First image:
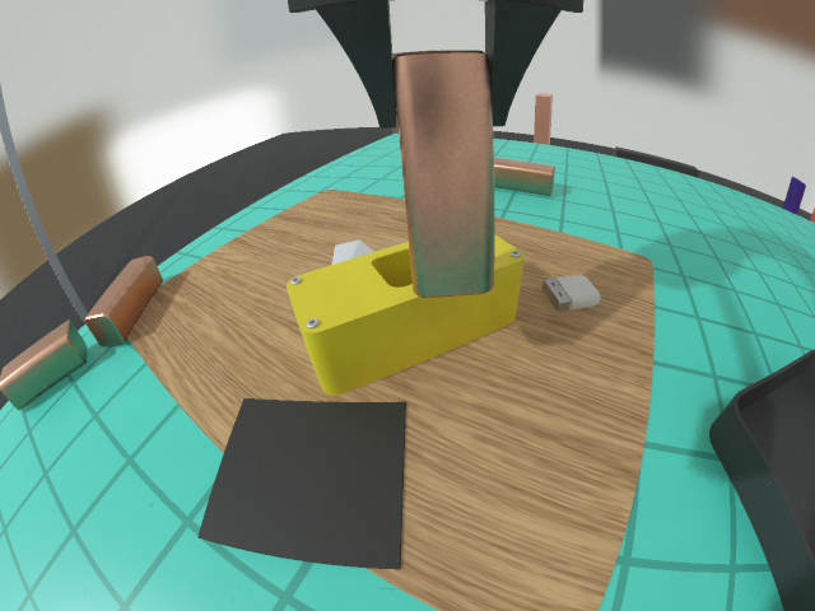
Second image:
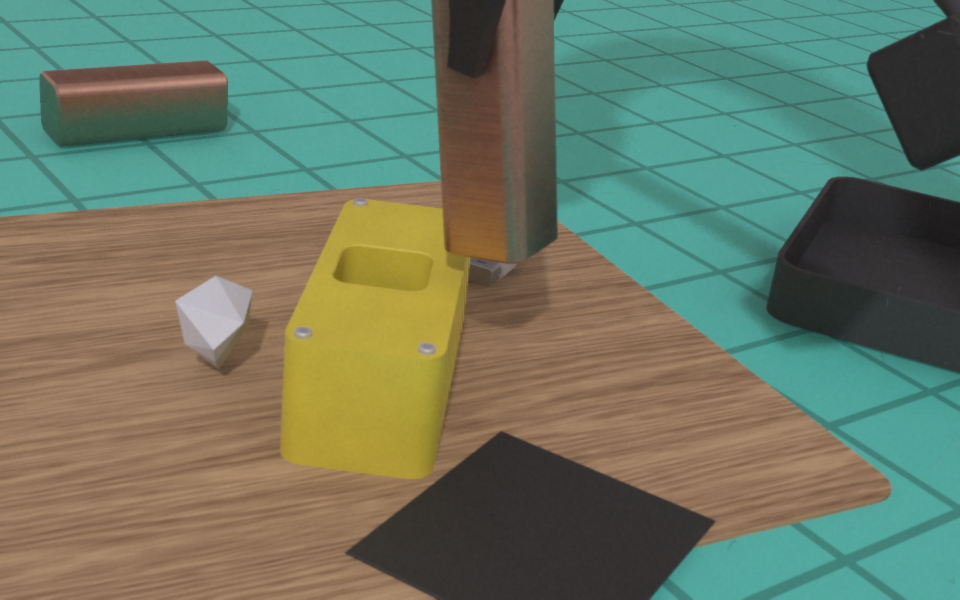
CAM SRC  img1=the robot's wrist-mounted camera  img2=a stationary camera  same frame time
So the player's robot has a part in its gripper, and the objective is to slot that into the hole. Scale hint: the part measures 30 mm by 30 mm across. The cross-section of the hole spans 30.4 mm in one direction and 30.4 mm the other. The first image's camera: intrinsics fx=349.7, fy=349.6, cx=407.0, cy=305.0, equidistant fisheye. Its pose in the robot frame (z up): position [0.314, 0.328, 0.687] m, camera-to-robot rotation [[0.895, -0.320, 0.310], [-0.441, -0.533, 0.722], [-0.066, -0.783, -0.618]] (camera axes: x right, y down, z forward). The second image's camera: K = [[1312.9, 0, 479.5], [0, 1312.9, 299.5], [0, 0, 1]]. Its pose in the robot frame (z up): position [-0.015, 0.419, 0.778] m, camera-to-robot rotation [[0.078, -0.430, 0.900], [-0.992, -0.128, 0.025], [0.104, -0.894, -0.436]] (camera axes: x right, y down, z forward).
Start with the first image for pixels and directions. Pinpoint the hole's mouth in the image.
[408, 264]
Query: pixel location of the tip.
[451, 279]
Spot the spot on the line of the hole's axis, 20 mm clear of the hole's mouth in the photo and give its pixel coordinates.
[406, 227]
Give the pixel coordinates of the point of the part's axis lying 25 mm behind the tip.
[448, 218]
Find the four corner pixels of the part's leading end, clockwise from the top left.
[415, 268], [479, 264], [492, 293], [416, 298]
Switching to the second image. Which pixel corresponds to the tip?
[501, 245]
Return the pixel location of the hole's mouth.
[384, 266]
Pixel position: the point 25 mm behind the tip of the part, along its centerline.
[499, 171]
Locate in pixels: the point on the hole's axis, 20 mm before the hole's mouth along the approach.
[388, 210]
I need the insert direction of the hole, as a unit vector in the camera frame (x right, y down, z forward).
[-0.10, 0.89, 0.44]
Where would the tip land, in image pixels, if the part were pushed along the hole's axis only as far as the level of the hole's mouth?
[497, 280]
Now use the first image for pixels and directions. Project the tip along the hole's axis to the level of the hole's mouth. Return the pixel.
[450, 304]
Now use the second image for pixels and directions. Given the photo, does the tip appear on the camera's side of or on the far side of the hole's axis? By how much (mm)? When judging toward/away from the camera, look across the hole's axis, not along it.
1.4 mm to the camera's side
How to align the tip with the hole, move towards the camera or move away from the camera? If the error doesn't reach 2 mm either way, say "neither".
neither
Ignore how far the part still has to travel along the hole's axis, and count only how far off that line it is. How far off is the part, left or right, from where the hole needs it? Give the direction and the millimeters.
37.2 mm right
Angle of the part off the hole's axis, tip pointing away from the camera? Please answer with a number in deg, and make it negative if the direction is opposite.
-4
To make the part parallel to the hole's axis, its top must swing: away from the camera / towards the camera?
towards
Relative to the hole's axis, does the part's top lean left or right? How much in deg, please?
8° left
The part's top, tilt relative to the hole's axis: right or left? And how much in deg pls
8° left
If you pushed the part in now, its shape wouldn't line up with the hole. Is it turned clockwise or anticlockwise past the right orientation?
It's turned clockwise past it.
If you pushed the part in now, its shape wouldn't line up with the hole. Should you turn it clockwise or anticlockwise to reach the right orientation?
Turn it anticlockwise.
